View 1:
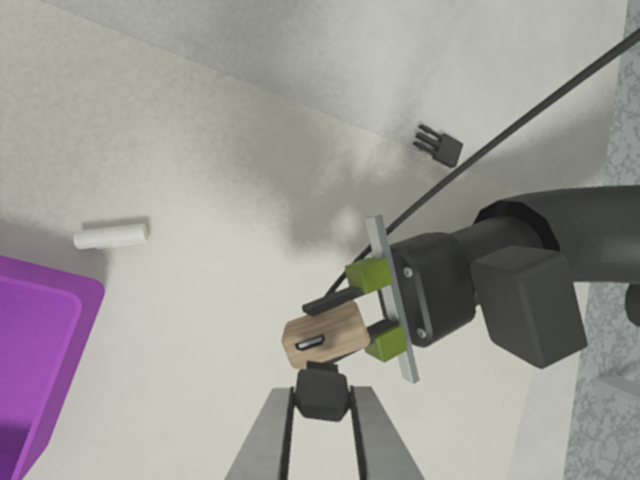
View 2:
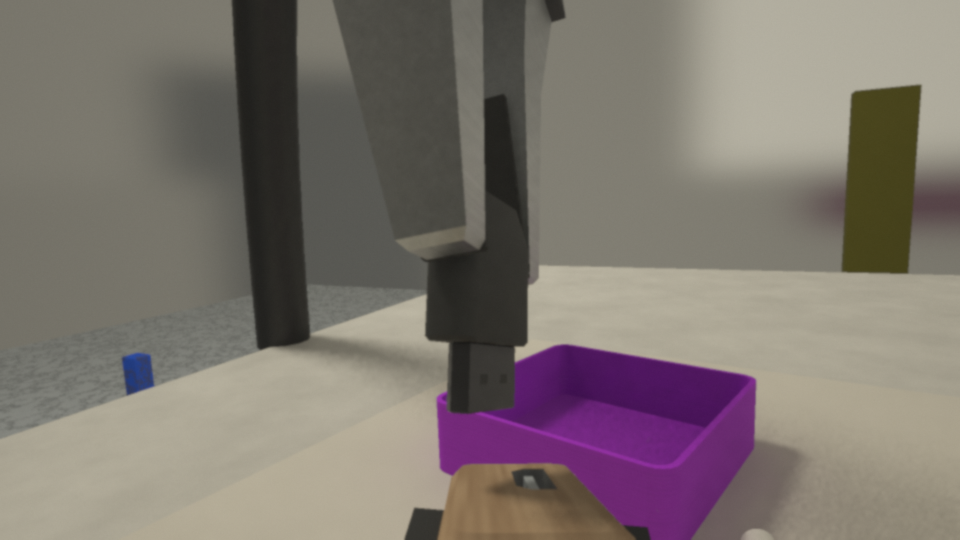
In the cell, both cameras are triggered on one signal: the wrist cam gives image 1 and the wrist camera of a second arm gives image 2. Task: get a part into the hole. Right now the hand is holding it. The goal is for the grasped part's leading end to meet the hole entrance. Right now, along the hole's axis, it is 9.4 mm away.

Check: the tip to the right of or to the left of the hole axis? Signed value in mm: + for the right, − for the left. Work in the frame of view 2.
-7.2
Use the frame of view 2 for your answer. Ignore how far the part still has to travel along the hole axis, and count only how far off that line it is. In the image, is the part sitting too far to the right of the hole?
No
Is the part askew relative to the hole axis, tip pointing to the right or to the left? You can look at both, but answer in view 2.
left
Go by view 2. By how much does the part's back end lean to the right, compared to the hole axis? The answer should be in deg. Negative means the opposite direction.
+2
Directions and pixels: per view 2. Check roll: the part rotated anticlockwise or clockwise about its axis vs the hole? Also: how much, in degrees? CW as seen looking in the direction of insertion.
clockwise, 28 degrees
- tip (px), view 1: x=321, y=366
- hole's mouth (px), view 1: x=310, y=343
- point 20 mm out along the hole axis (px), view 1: x=309, y=367
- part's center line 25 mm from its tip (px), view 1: x=322, y=404
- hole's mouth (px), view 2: x=531, y=478
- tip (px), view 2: x=478, y=410
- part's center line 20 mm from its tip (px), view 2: x=482, y=266
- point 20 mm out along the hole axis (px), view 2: x=528, y=333
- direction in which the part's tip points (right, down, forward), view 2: [-0.02, 0.98, -0.18]
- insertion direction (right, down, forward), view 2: [0.00, 0.98, -0.18]
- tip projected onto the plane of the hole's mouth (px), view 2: x=478, y=482
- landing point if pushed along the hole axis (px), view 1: x=321, y=355
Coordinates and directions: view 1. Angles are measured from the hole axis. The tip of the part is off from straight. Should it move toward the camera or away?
toward
